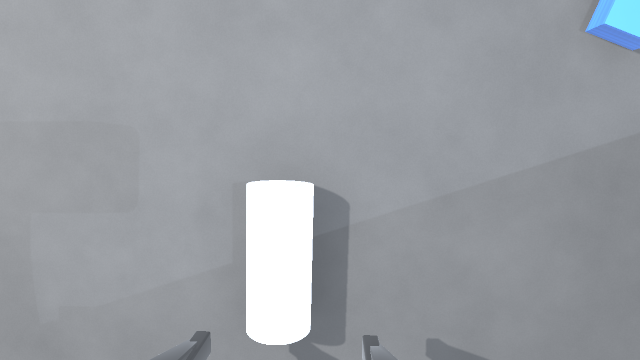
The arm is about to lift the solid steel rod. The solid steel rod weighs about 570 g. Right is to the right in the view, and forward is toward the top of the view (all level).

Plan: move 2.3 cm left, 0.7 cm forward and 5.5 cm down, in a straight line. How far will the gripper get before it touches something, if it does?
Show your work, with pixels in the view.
Path of the gripper's tip: [285, 343] to [260, 281]
Height above the table: 4.7 cm to -0.8 cm
After 5.2 cm, a finger hits the table at [323, 296].
Answer: About 5.2 cm
